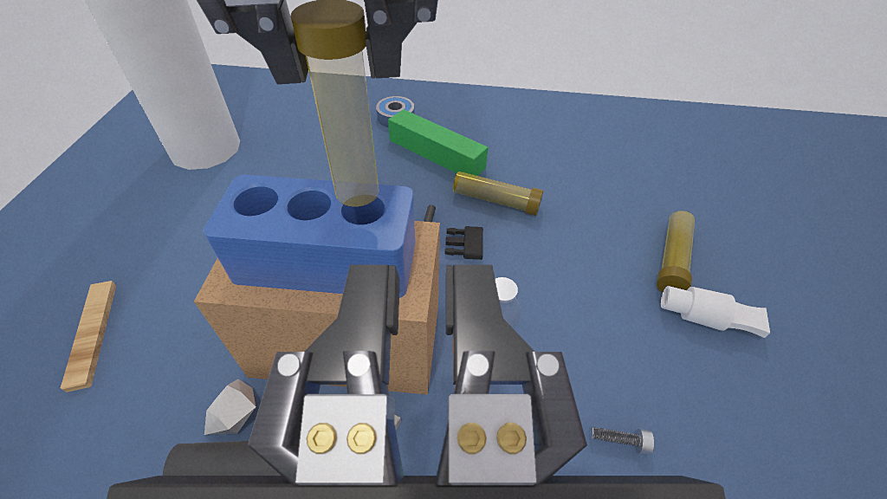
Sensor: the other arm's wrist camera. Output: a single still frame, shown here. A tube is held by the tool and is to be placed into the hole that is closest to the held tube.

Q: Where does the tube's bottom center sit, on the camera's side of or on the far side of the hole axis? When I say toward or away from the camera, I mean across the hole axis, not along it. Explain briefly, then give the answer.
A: Bottom at [357, 193], hole at [362, 207]
Gap along the axis ≈ 18.9 mm
Pushed straight in, it lands at [362, 219]
Its miss has a component of 12.3 px towards the camera
Scale that way ≈ 1.31 px/mm
Offset = 12.3 / 1.31 = 9.4 mm
=> camera's side
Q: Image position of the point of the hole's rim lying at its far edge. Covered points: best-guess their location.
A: [360, 192]
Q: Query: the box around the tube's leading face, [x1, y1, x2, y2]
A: [338, 180, 376, 206]
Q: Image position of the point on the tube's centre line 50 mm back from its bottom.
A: [342, 102]
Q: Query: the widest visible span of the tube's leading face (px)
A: 39 px
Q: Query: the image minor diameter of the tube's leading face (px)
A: 26 px
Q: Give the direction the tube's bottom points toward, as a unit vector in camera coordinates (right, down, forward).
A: [-0.02, 0.65, 0.76]
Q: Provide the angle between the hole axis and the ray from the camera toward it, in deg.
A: 47°
